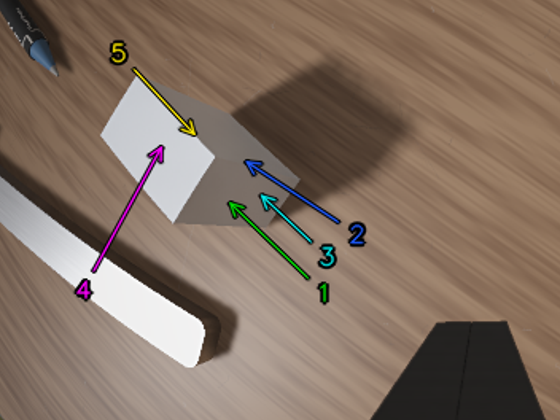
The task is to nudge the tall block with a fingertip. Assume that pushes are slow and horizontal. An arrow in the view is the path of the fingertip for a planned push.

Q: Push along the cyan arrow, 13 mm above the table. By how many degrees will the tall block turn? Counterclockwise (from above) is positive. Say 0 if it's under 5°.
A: 0
